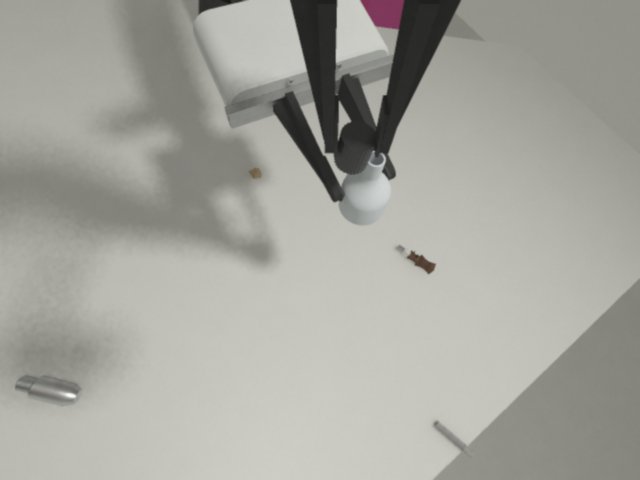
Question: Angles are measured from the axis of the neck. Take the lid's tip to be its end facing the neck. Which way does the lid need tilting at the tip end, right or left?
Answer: Right

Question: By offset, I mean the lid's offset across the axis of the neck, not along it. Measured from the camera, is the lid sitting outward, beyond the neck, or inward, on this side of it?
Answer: Inward

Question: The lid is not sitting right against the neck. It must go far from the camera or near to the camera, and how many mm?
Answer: Far from the camera, by 7.0 mm.

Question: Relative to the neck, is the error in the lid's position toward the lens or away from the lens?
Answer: Toward the lens

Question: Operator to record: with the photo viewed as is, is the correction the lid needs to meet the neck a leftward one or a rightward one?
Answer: Rightward

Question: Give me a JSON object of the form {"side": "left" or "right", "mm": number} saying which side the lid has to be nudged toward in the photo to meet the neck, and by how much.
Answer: {"side": "right", "mm": 13.0}

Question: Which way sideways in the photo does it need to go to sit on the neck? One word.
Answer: right
